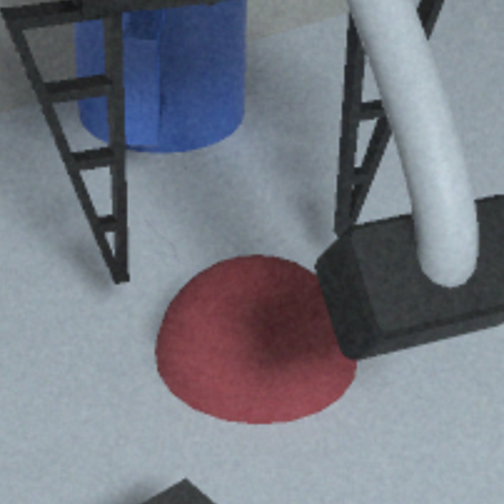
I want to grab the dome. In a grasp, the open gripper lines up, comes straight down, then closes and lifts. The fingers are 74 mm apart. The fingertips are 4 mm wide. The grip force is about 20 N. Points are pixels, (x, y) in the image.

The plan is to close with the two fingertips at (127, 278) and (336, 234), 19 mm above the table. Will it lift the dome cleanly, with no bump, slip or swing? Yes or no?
No
